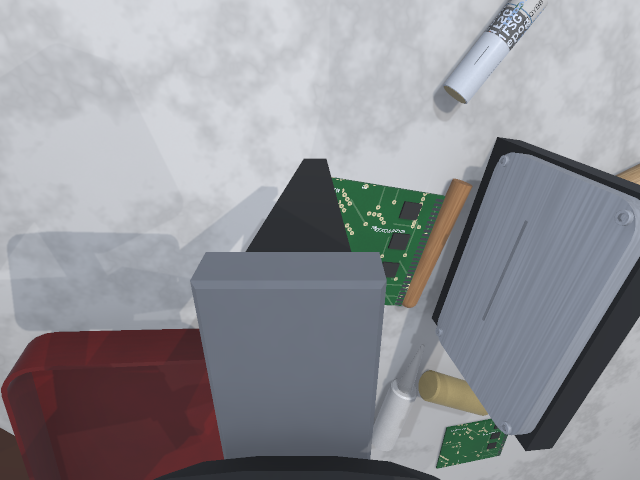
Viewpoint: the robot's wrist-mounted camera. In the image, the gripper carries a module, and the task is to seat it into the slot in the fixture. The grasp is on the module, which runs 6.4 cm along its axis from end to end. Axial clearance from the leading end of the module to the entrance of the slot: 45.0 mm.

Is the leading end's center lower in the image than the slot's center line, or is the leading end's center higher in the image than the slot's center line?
Higher
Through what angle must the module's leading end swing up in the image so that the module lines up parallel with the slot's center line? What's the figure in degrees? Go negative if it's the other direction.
2
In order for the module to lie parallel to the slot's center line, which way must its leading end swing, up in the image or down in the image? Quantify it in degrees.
Up, 2 degrees
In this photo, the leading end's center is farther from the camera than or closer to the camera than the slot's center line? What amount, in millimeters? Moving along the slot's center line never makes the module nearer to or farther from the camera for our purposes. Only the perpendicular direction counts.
Closer, 2.3 mm
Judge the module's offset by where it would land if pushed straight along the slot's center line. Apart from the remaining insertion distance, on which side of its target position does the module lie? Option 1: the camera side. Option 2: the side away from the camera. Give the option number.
1
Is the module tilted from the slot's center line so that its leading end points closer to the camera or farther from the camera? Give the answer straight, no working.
Farther
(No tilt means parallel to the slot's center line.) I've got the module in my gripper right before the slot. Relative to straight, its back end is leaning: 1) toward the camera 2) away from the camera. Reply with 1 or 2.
1
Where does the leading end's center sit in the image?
[421, 254]
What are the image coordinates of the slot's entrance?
[503, 273]
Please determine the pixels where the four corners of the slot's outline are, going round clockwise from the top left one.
[524, 220], [527, 222], [484, 320], [482, 318]
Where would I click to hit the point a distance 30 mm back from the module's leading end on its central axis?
[360, 248]
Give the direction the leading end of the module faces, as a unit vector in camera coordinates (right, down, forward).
[0.93, 0.09, 0.35]
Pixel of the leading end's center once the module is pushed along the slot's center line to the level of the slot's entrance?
[507, 258]
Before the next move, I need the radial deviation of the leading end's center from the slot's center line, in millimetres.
7.8 mm
